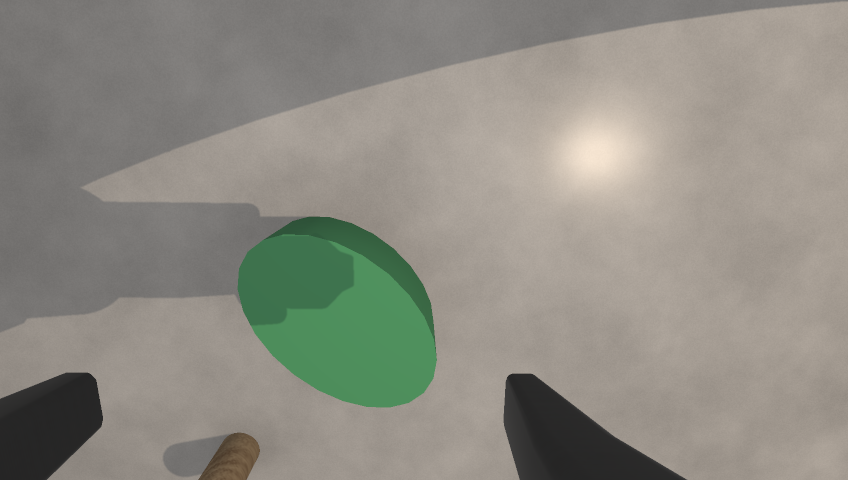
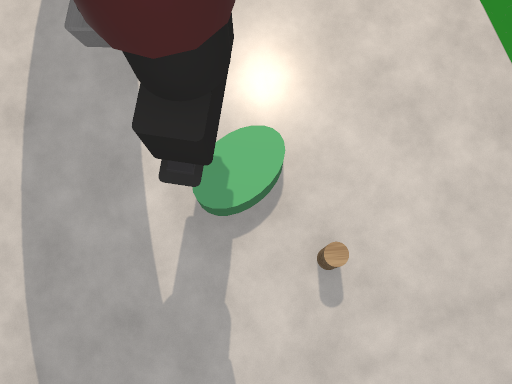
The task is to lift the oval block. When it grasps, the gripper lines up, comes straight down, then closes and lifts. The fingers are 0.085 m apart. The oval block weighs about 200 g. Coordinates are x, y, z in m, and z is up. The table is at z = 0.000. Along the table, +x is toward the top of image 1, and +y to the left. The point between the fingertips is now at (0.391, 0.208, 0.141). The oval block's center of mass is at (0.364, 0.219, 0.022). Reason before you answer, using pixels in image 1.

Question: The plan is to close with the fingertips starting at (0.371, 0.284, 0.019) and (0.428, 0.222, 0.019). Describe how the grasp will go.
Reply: Open fingertips: (215, 291) and (336, 175)
Their height above the table: 0.019 m
Way in: clear.
The fingers overlap it by 0.025 m from their tips.
They only catch its edge, so the first finger pushes it aside.
Answer: A finger catches its edge, and pushes it aside.
